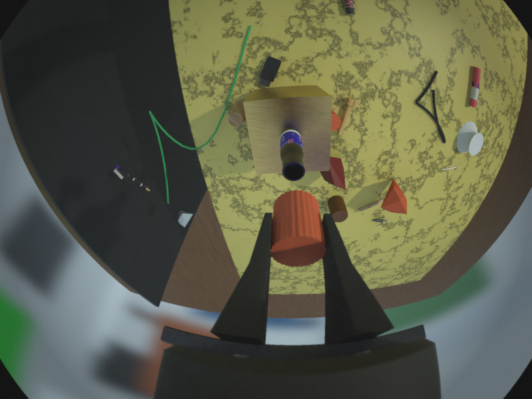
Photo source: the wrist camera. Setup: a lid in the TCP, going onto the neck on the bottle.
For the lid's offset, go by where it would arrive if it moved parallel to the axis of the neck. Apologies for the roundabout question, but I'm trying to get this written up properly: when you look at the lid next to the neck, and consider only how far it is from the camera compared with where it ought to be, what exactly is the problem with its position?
It's too close to the camera

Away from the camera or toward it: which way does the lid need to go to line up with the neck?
away
